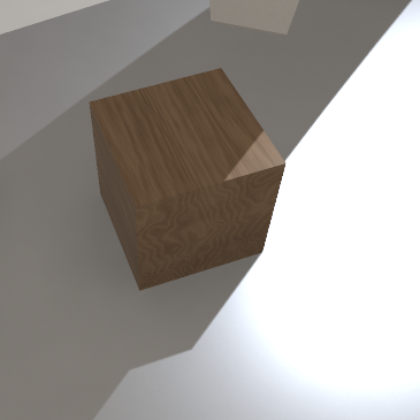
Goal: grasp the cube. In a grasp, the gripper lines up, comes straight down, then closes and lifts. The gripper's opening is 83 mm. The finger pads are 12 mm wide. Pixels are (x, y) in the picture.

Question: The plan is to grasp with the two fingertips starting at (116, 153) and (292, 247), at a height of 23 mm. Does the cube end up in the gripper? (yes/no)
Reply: no
